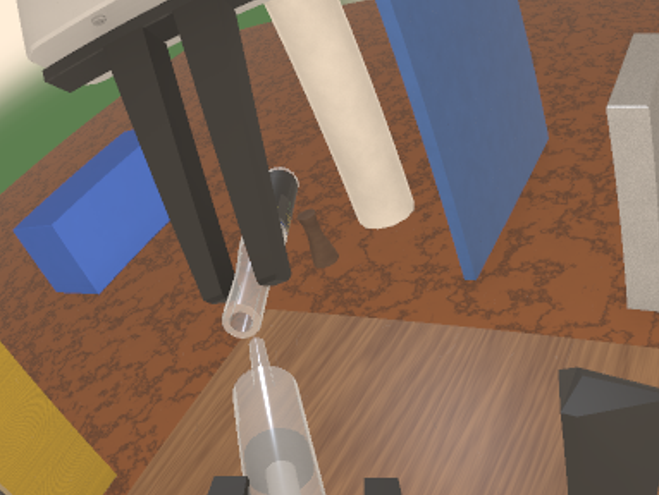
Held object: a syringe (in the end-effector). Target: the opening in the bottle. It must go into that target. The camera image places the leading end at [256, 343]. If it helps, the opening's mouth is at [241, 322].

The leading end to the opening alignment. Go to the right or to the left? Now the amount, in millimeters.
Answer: 5.8 mm left

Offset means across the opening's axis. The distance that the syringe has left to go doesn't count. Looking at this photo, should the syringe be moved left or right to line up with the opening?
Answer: It should be moved left.

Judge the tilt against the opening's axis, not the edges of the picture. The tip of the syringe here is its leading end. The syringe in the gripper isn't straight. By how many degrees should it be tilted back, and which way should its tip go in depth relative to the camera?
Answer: 4°, tip toward the camera

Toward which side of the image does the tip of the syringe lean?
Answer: Left
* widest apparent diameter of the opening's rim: 23 px
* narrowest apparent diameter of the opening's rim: 20 px
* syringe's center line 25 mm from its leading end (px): [266, 397]
